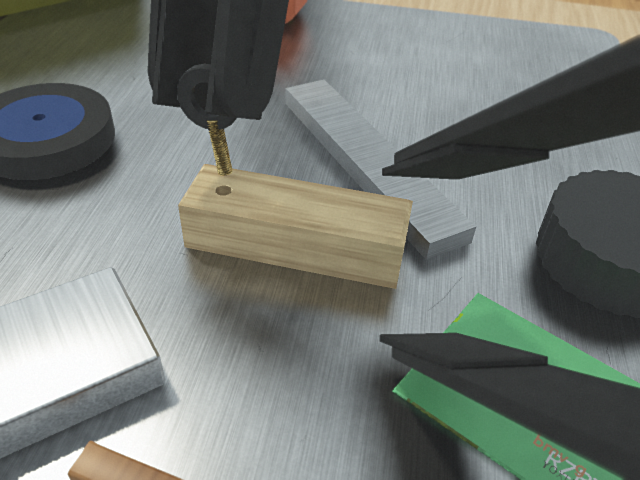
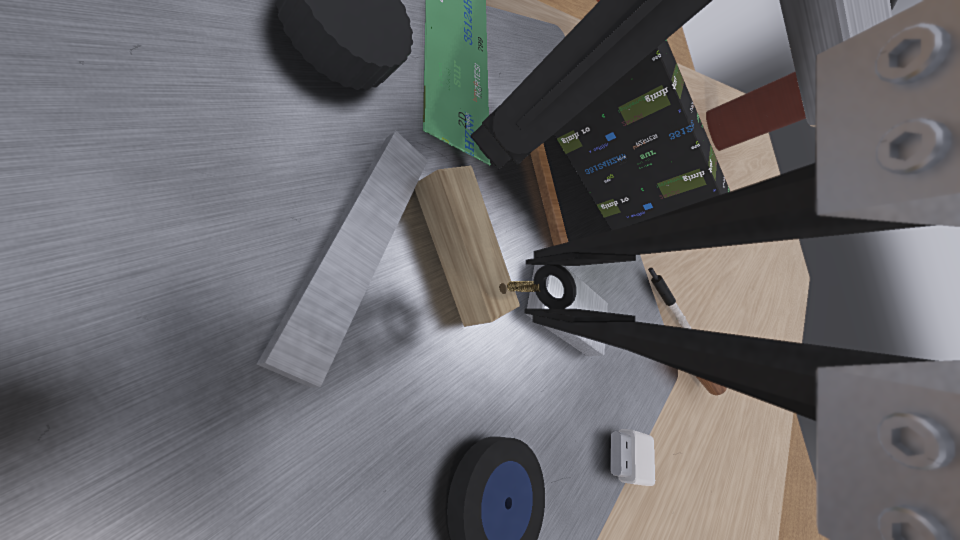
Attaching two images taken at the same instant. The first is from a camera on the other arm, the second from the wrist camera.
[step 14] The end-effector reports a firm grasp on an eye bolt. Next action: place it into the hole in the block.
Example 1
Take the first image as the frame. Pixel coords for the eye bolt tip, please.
(225, 172)
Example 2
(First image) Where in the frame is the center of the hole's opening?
(223, 190)
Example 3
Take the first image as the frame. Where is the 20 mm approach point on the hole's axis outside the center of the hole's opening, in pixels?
(217, 125)
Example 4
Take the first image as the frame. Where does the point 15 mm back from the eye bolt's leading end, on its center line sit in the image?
(214, 119)
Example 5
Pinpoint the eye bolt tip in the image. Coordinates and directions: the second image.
(510, 286)
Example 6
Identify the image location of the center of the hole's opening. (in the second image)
(503, 288)
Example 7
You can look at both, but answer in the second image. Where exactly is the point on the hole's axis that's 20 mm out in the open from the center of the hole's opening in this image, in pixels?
(545, 278)
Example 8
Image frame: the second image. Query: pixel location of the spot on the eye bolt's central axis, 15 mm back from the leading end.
(541, 286)
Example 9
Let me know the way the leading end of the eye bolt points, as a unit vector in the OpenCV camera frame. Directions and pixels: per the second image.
[-0.69, 0.01, 0.72]
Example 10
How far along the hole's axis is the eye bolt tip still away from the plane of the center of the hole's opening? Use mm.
5 mm
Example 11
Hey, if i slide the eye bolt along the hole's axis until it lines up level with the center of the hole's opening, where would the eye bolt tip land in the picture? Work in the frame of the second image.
(500, 288)
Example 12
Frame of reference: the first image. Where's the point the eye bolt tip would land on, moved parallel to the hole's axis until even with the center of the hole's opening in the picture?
(226, 187)
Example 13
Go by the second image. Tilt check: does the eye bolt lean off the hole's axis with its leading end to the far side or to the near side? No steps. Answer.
Far side
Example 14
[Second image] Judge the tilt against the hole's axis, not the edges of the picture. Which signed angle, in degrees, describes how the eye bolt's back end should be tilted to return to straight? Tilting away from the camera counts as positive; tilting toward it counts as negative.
+5°
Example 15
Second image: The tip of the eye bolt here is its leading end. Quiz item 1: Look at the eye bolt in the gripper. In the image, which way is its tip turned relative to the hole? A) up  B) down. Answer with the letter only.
A
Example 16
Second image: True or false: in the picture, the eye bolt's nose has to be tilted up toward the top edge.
False
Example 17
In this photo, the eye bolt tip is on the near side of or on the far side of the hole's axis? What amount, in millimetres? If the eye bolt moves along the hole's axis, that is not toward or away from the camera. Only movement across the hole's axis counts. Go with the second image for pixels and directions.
1 mm to the near side
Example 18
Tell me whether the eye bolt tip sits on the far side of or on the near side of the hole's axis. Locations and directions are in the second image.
Near side
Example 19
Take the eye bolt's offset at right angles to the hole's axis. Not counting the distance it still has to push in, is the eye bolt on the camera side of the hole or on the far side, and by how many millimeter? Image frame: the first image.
On the far side, 1 mm.
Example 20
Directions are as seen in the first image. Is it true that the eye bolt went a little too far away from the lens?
Yes
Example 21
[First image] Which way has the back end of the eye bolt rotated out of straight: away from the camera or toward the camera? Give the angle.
Away from the camera, 9°
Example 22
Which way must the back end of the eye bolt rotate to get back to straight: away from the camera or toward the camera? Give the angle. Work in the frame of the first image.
Toward the camera, 9°
